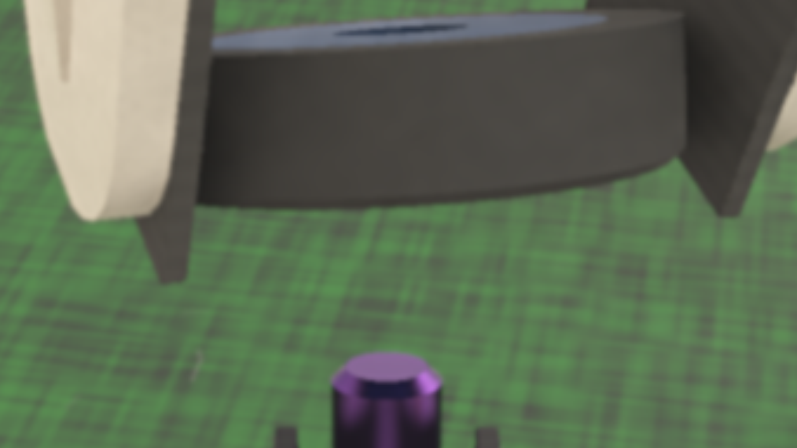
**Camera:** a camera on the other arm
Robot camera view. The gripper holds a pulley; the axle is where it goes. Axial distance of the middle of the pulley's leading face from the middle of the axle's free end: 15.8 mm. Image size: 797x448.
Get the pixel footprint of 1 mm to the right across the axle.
13.4
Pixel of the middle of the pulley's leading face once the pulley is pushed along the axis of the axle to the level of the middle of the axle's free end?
(407, 383)
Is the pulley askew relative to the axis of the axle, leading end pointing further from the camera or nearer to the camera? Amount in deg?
7° nearer
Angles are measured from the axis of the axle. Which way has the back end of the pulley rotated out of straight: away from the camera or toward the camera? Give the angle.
Away from the camera, 7°
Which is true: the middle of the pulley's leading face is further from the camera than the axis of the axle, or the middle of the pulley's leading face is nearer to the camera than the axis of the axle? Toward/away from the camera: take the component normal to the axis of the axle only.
nearer
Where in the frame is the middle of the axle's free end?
(386, 366)
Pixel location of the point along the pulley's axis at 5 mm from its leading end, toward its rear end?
(404, 94)
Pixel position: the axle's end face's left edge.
(345, 366)
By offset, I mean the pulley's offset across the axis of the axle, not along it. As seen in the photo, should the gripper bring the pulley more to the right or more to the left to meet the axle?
It should bring it more to the left.
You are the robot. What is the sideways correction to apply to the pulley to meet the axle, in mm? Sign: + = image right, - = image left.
-1.5 mm
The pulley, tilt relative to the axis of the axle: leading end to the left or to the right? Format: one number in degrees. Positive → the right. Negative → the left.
4
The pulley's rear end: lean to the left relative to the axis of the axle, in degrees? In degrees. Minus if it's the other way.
4
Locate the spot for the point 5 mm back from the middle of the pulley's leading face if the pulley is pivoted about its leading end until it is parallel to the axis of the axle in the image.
(408, 95)
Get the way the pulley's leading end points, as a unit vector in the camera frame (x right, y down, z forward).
[0.06, 0.95, 0.30]
